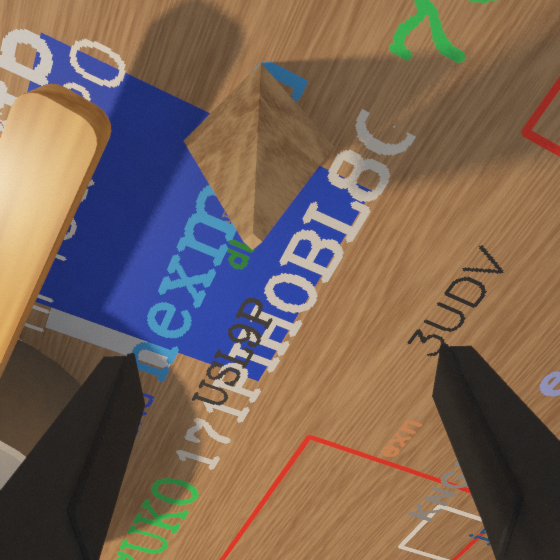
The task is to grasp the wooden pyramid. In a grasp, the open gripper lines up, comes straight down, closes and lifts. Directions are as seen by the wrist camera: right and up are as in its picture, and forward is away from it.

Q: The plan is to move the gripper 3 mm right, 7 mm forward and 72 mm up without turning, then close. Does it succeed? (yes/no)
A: no

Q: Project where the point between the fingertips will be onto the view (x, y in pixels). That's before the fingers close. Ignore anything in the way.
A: [299, 90]
